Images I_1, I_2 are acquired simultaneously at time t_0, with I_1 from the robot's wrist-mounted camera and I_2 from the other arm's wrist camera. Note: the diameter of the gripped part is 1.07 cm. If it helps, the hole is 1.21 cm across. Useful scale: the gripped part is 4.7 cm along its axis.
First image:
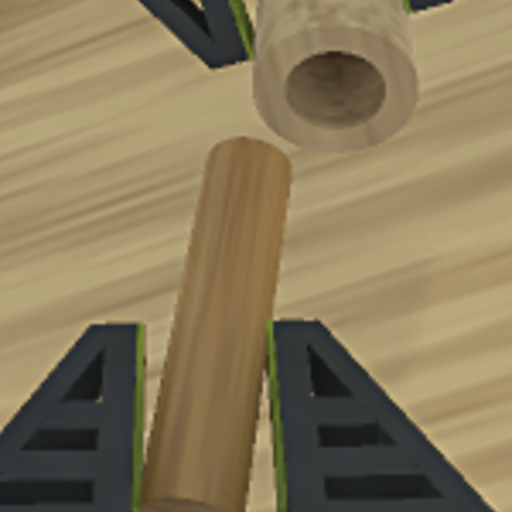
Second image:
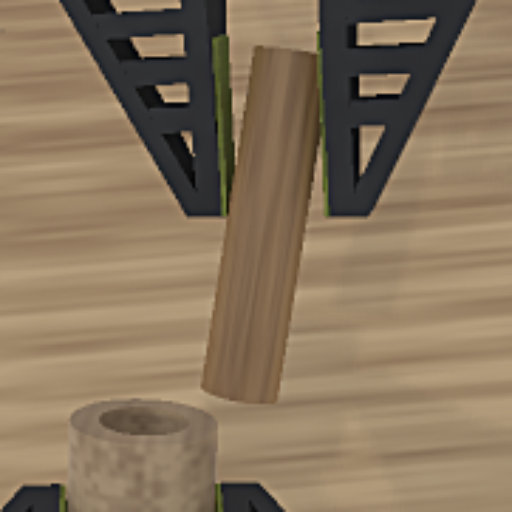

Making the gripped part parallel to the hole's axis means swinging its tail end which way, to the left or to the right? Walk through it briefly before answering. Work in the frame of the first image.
Tip at [249, 167]
30 mm back along its center line: [213, 377]
If it were straight, that would be at [238, 364]
The difference has a component of 25.6 px to the left
At about 9.46 px/mm, that's 25.6 / 9.46 = 2.7 mm
Its tail end leans asin(2.7 / 30) = 5° that way, so its tip points to the right
Answer: right
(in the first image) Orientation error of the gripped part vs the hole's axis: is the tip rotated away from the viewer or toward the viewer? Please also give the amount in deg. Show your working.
If it were straight, the gripped part would be seen about 43° from end-on
It's seen about 48° from end-on
Its tail end leans 48 - 43 = 5° away from the viewer, so its tip points toward the viewer
Answer: toward, 5 degrees
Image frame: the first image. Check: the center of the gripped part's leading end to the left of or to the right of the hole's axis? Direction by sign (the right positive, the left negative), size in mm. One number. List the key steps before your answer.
Tip at [249, 167], hole at [334, 91]
Gap along the axis ≈ 2.3 mm
Pushed straight in, it lands at [249, 155]
Its miss has a component of 84.0 px to the left
Scale that way ≈ 8.24 px/mm
Offset = 84.0 / 8.24 = 10.2 mm
Answer: -10.2
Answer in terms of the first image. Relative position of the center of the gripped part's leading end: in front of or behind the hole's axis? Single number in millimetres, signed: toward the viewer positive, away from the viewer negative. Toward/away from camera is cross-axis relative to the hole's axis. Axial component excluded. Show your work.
The first image: tip at [249, 167], hole at [334, 91]
The second image: tip at [239, 393], hole at [143, 420]
Let g be the gap along the axis, d the offset away from the first image's camera, and s the offset to the right in the first image
s ≈ -10.2 mm
In the first image it looks 9.2 mm out along the axis: 0.64 g + 0.77 d + 0.04 s = 9.2
In the second image it looks 4.2 mm out along the axis: 0.95 g + 0.29 d + 0.1 s = 4.2
Solving: g = 2.3 mm, d = 10.6 mm
Answer: -10.6
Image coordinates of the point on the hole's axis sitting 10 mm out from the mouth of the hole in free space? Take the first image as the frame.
[336, 148]
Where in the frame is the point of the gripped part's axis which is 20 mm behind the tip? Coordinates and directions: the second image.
[261, 250]
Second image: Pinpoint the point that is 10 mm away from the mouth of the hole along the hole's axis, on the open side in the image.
[146, 347]
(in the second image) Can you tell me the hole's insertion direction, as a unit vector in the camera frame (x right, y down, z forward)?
[-0.03, 0.99, 0.14]
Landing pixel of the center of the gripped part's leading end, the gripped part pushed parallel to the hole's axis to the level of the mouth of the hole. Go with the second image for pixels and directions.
[238, 409]
